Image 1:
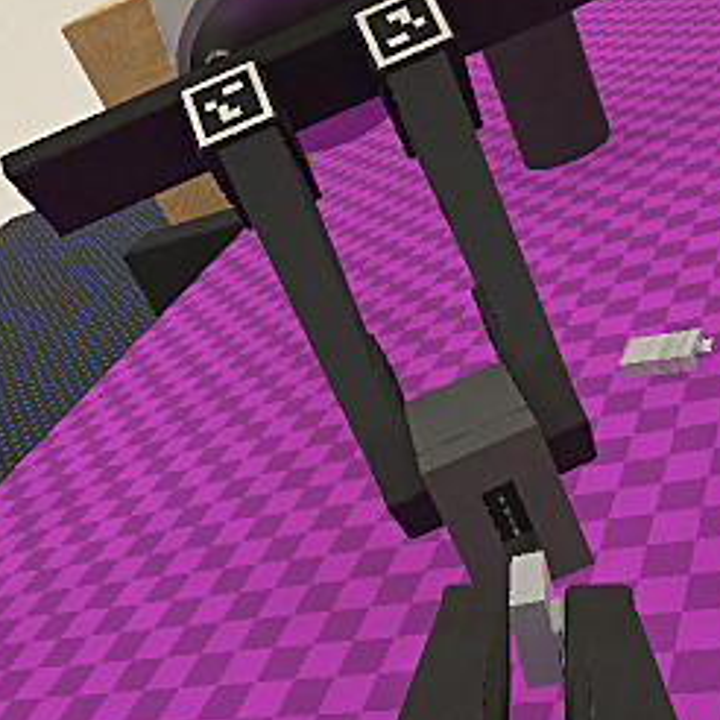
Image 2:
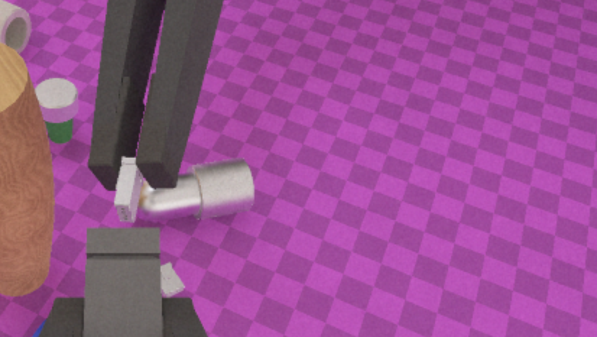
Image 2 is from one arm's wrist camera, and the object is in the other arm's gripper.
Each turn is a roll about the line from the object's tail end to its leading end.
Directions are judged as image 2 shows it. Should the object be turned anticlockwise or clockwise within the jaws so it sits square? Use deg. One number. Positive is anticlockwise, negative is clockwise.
+12.8
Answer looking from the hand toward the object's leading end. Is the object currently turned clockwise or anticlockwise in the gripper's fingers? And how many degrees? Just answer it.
anticlockwise, 12.8°
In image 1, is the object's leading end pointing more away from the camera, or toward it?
away
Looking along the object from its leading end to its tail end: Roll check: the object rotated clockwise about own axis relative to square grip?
yes
